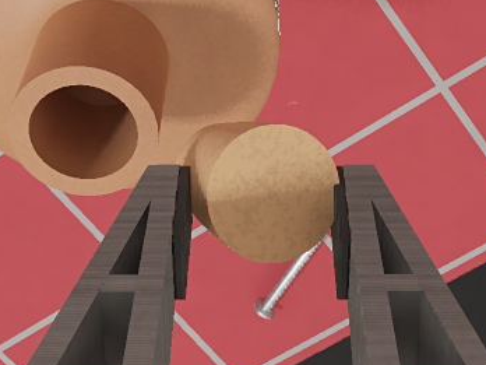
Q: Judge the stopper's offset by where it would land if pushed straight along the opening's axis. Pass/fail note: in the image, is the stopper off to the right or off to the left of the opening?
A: Off to the right
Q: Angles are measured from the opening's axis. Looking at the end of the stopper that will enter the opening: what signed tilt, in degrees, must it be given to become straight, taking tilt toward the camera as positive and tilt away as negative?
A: 28°
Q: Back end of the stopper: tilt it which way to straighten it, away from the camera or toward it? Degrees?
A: Away from the camera, 28°
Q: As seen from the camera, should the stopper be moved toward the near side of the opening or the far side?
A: far
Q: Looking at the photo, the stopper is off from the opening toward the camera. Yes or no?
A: Yes
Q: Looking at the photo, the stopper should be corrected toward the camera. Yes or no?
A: No
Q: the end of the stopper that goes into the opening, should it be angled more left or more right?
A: right
